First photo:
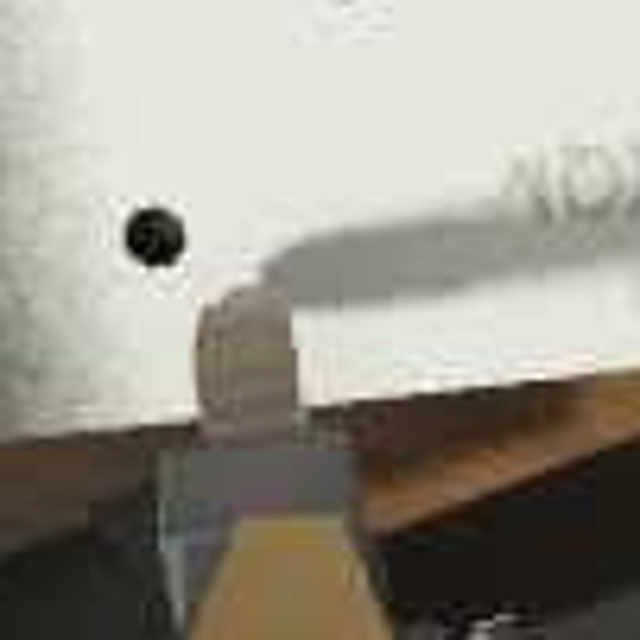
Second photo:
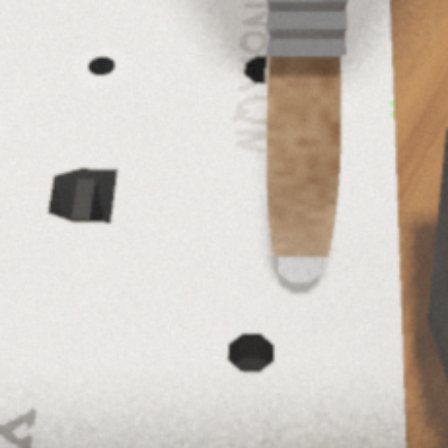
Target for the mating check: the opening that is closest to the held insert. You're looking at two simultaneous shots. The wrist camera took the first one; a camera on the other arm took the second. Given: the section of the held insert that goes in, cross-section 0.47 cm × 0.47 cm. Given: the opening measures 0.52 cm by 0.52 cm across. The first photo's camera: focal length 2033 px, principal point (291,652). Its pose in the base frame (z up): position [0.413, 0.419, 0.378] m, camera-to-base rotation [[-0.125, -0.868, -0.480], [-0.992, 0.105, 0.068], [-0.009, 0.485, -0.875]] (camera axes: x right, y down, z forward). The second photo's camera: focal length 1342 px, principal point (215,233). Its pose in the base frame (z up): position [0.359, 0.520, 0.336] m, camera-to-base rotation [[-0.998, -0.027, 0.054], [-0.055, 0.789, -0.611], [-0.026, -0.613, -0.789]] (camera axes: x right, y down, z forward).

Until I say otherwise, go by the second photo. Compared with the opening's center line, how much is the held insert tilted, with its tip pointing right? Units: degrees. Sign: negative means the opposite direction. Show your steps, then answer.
Tip at (300,267)
30 mm back along its center line: (304,63)
If it were straight, that would be at (308,76)
The difference has a component of 3.8 px left
At about 10.71 px/mm, that's 3.8 / 10.71 = 0.4 mm
Its rear end leans asin(0.4 / 30) = 1° that way, so its tip points right
Answer: 1
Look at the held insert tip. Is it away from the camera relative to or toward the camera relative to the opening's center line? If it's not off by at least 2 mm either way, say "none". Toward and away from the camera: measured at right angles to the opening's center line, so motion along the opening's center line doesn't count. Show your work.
The second photo: tip at (300,267), opening at (251,352)
The first photo: tip at (245,311), opening at (154,237)
Let g be the gap along the axis, d the offset away from the second photo's camera, and s the offset to the right in the second photo
s ≈ 5.3 mm
In the second photo it looks 9.4 mm out along the axis: 0.54 g + 0.84 d - 0.03 s = 9.4
In the first photo it looks 8.6 mm across the axis (right is positive): 0.93 d + 0.37 s = 8.6
Solving: g = 6.6 mm, d = 7.1 mm
Answer: away
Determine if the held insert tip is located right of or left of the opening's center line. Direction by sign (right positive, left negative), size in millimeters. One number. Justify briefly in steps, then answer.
Tip at (300,267), opening at (251,352)
Gap along the axis ≈ 6.5 mm
Pushed straight in, it lands at (298,300)
Its miss has a component of 46.9 px right
Scale that way ≈ 8.86 px/mm
Offset = 46.9 / 8.86 = 5.3 mm
Answer: 5.3
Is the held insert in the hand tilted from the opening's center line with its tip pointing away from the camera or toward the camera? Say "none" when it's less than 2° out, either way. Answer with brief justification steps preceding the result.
Tip at (300,267)
30 mm back along its center line: (304,63)
If it were straight, that would be at (308,76)
The difference has a component of 13.3 px away from the camera
At about 7.64 px/mm, that's 13.3 / 7.64 = 1.7 mm
Its rear end leans asin(1.7 / 30) = 3° that way, so its tip points toward the camera
Answer: toward
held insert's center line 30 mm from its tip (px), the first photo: (256,448)
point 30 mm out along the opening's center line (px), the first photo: (126,365)
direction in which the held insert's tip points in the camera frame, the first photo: [-0.05, -0.47, 0.88]
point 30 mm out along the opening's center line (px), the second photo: (249,179)
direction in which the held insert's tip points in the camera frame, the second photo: [0.04, 0.66, 0.75]
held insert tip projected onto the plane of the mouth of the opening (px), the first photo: (247,285)
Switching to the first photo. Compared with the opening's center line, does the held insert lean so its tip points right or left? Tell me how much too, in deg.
left, 3°
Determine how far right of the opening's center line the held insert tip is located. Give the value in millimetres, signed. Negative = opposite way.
8.4
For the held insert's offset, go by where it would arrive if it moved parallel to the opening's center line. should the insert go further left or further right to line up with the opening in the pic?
further left
